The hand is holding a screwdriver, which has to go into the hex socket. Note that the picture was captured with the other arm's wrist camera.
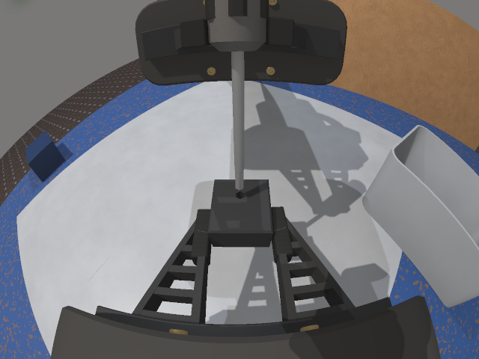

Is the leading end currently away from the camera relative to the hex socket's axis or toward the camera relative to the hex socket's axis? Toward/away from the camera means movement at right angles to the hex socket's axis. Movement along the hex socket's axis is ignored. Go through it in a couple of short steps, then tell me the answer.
Leading end at (239, 187), hex socket at (240, 195)
Gap along the axis ≈ 7.0 mm
Pushed straight in, it lands at (240, 197)
Its miss has a component of 2.0 px toward the camera
Scale that way ≈ 1.72 px/mm
Offset = 2.0 / 1.72 = 1.2 mm
Answer: Toward
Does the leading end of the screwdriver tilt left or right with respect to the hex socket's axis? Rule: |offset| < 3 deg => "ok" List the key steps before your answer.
Leading end at (239, 187)
50 mm back along its center line: (237, 65)
If it were straight, that would be at (234, 70)
The difference has a component of 4.0 px right
At about 3.47 px/mm, that's 4.0 / 3.47 = 1.2 mm
Its tail end leans asin(1.2 / 50) = 1° that way, so its leading end points left
Answer: ok
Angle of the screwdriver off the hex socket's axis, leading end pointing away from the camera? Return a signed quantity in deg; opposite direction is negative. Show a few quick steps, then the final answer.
Leading end at (239, 187)
50 mm back along its center line: (237, 65)
If it were straight, that would be at (234, 70)
The difference has a component of 6.3 px away from the camera
At about 0.9 px/mm, that's 6.3 / 0.9 = 7.0 mm
Its tail end leans asin(7.0 / 50) = 8° that way, so its leading end points toward the camera
Answer: -8
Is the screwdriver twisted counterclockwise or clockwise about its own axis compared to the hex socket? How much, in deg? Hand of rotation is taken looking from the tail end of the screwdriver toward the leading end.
Unclear from this view: probably between 22 deg clockwise and 14 deg counterclockwise. A closer look or another angle would help.
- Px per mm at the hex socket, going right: 2.2
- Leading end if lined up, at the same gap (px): (239, 185)
